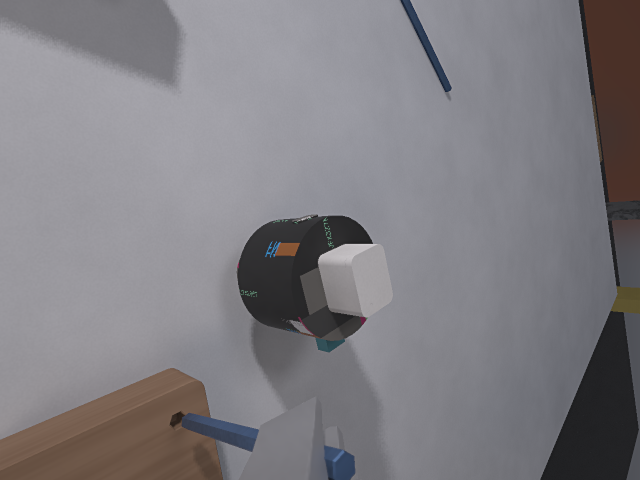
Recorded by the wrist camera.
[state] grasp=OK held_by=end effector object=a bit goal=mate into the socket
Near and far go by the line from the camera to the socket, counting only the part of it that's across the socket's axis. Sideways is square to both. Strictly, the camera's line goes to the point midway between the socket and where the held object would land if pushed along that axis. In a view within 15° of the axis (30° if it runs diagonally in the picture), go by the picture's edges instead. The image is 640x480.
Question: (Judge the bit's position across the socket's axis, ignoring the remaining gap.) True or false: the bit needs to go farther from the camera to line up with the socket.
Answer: True
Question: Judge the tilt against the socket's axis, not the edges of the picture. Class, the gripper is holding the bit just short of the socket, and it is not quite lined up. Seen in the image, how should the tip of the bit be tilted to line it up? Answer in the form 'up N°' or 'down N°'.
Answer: up 4.7°
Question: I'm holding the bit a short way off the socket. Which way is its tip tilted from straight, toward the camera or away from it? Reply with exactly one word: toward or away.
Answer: away
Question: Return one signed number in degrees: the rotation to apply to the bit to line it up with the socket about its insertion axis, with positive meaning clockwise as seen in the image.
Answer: 11.0
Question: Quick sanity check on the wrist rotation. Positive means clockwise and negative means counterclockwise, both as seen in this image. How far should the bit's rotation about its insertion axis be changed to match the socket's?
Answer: 11.0°
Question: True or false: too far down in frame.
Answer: False
